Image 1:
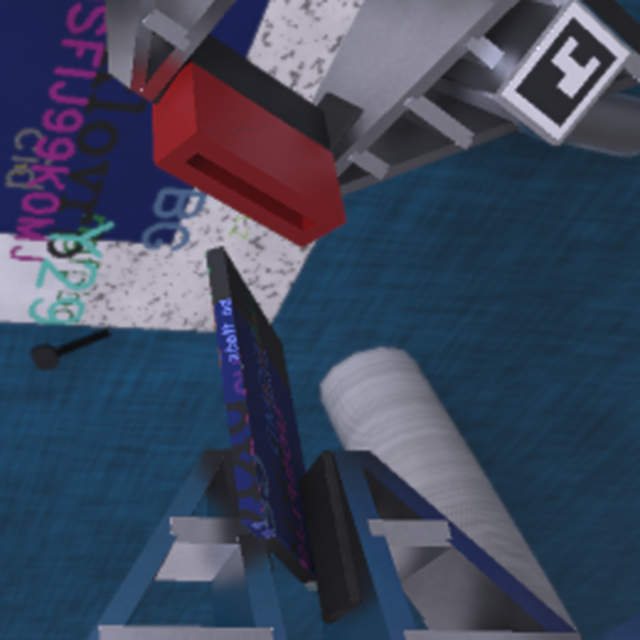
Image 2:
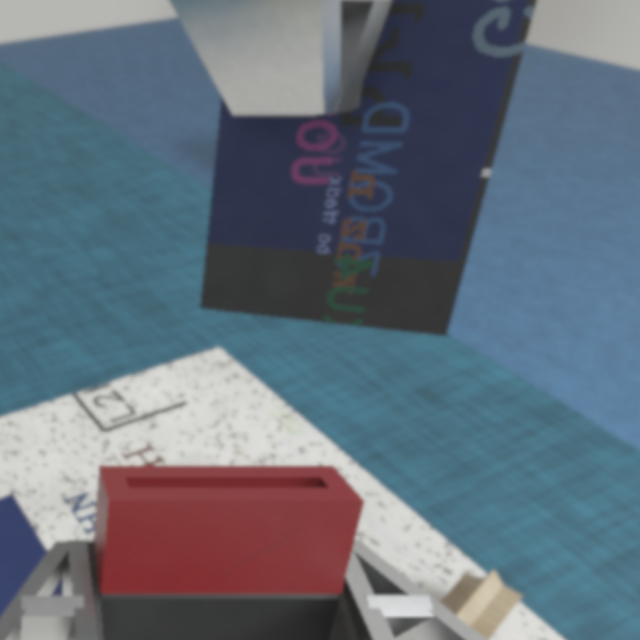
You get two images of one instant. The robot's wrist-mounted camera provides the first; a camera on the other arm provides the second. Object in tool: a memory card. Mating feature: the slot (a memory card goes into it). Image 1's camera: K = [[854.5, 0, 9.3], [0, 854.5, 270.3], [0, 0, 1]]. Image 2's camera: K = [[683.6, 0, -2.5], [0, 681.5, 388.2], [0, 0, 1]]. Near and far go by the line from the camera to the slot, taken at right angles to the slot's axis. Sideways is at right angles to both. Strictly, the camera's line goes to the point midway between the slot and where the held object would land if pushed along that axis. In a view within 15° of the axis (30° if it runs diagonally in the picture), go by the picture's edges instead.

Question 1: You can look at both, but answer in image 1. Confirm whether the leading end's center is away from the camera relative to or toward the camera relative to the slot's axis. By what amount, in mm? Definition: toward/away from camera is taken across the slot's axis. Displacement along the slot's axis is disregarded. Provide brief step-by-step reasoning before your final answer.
Image 1: leading end at (246, 299), slot at (253, 194)
Image 2: leading end at (315, 319), slot at (225, 482)
Let g be the gap along the axis, d the offset away from image 1's camera, and s the offset to the right in image 1
s ≈ -2.5 mm
In image 1 it looks 12.7 mm out along the axis: 0.76 g + 0.64 d + 0.01 s = 12.7
In image 2 it looks 6.4 mm across the axis (right is positive): -0.95 d - 0.3 s = 6.4
Solving: g = 21.8 mm, d = -5.9 mm
=> Toward, 5.9 mm

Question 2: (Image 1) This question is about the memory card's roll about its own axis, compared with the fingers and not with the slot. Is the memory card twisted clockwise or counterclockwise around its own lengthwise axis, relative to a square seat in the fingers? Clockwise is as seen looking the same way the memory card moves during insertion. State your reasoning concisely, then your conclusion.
Across its leading end, its midline runs from (238, 301) to (254, 296)
Square in the fingers, that would run from (237, 299) to (254, 299)
So it's rolled about 29° counterclockwise
=> Counterclockwise

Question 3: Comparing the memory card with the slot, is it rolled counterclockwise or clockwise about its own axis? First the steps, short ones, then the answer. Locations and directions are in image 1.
Across its leading end, its midline runs from (238, 301) to (254, 296)
Matched to the slot, that would run from (239, 302) to (252, 295)
So it's rolled about 26° clockwise
=> Clockwise

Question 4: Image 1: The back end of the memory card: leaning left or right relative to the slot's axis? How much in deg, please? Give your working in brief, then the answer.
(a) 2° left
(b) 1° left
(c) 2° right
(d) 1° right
Leading end at (246, 299)
30 mm back along its center line: (285, 540)
If it were straight, that would be at (273, 540)
The difference has a component of 11.8 px right
At about 10.08 px/mm, that's 11.8 / 10.08 = 1.2 mm
Its back end leans asin(1.2 / 30) = 2° that way, so its leading end points left
=> c

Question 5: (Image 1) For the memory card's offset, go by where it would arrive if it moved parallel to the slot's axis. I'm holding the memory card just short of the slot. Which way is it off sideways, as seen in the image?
Left.

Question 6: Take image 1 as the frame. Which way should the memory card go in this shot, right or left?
It should go right.

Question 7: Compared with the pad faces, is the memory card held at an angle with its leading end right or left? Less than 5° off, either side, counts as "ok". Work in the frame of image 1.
ok
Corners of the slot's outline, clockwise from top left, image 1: (184, 162), (197, 152), (317, 223), (304, 231)
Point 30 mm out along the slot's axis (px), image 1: (277, 380)
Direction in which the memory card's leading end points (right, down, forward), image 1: [0.03, -0.81, 0.59]
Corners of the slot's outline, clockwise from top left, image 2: (125, 477), (320, 477), (329, 487), (128, 487)
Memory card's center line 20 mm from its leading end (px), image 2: (351, 120)
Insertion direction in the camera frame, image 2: [0.00, 0.91, 0.41]
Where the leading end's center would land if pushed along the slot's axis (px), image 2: (281, 490)
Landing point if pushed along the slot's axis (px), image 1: (231, 169)
